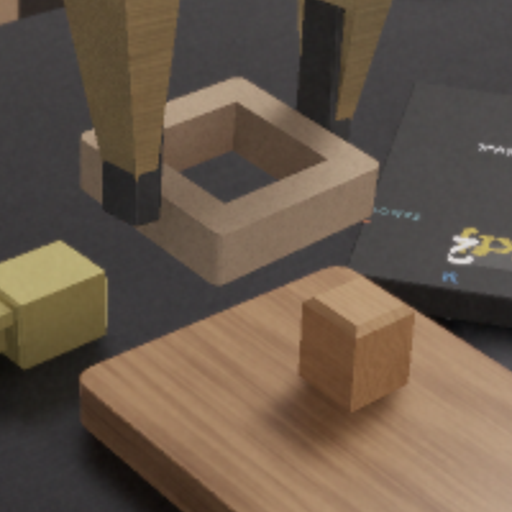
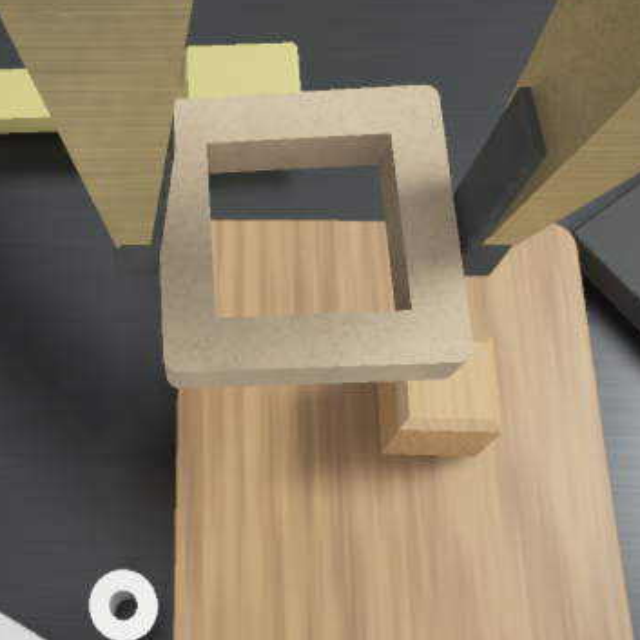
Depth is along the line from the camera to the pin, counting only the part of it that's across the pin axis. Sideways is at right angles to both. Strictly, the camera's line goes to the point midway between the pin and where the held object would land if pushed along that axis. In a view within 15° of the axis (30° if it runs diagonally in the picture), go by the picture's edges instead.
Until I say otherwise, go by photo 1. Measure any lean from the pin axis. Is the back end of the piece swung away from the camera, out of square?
No

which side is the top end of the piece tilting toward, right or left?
right

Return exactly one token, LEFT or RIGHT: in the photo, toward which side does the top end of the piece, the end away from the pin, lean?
RIGHT

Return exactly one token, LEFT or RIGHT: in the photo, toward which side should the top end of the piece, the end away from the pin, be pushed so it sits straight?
LEFT

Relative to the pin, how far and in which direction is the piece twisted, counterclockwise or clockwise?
It's twisted 3.2° counterclockwise.

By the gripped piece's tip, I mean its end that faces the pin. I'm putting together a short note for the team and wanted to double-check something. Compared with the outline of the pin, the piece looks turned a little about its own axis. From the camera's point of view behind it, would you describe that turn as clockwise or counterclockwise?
Counterclockwise

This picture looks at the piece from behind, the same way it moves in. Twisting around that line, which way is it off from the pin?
Counterclockwise.

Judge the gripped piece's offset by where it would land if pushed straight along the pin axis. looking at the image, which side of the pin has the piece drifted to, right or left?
left

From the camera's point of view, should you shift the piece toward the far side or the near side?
The far side

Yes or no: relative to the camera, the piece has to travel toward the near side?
No

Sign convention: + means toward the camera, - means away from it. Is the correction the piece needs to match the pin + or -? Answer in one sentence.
The correction is -.
